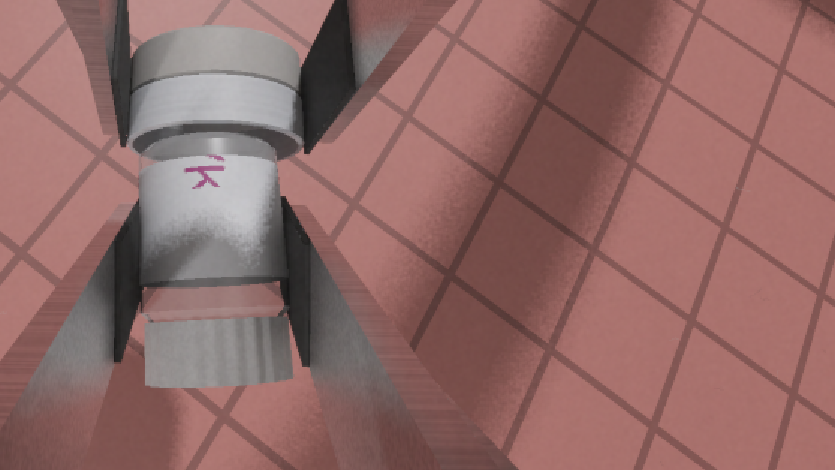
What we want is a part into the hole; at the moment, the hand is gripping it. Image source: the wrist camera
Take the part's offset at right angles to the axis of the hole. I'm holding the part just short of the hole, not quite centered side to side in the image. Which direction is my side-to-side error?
Leftward.
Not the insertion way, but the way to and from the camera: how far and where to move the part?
4.9 mm farther from the camera
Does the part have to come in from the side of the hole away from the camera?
No
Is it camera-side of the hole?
Yes.
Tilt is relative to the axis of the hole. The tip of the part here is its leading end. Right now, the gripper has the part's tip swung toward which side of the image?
Left
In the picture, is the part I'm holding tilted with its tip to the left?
Yes
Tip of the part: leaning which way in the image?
Left
